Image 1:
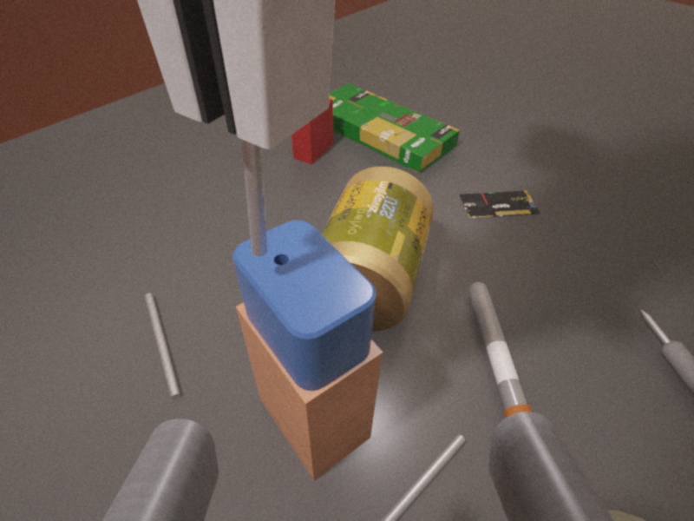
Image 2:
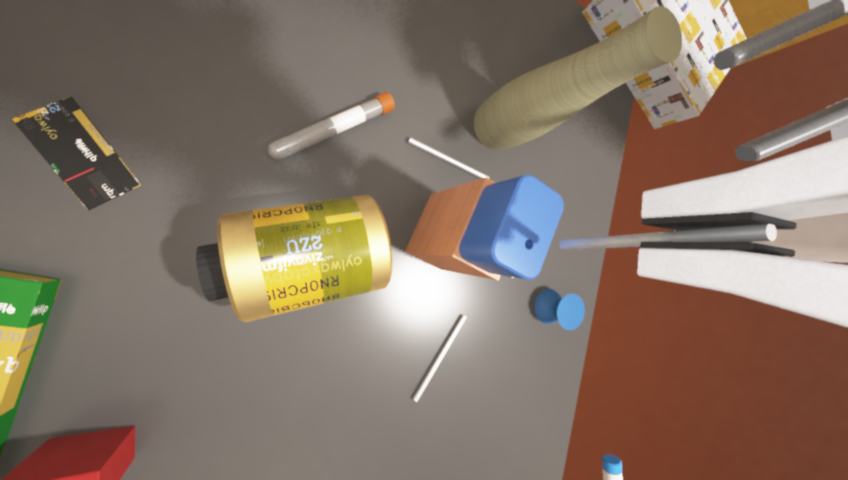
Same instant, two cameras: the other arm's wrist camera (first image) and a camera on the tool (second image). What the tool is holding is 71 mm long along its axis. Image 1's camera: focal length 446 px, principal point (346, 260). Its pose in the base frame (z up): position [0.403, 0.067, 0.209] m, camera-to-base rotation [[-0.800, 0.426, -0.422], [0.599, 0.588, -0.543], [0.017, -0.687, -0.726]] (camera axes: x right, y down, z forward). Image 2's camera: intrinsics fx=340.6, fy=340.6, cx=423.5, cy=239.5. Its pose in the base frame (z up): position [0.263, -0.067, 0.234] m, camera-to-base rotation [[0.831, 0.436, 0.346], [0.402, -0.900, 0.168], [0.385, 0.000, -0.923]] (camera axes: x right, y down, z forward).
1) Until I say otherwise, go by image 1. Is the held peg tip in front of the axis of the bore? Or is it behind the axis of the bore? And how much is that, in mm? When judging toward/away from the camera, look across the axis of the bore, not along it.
In front, 6.9 mm

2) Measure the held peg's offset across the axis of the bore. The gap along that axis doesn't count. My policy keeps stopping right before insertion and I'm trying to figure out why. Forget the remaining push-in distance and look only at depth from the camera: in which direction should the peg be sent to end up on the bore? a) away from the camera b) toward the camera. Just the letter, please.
a

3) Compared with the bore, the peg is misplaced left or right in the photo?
Left

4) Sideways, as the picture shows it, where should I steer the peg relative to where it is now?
Further right

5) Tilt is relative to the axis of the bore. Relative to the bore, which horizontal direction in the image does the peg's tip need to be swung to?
Right

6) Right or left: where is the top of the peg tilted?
right

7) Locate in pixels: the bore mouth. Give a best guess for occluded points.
(281, 259)

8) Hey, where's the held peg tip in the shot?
(259, 250)

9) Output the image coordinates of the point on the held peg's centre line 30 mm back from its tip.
(252, 161)

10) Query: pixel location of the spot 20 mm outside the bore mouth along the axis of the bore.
(274, 211)

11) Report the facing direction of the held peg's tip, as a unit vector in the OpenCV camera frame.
[-0.09, 0.69, 0.72]

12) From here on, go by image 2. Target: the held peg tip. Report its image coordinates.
(563, 244)

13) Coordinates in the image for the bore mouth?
(529, 244)

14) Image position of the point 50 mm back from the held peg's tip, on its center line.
(683, 237)

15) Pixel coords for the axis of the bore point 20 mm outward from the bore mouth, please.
(561, 245)

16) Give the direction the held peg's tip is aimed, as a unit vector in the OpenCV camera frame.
[-0.35, 0.06, 0.93]

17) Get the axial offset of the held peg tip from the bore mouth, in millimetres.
11.9 mm

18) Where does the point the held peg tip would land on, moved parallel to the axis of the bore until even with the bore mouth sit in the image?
(544, 244)

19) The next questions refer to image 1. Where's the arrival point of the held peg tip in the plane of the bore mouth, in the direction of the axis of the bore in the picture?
(264, 278)

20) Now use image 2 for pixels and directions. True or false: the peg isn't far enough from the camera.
False

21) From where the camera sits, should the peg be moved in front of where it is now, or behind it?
in front
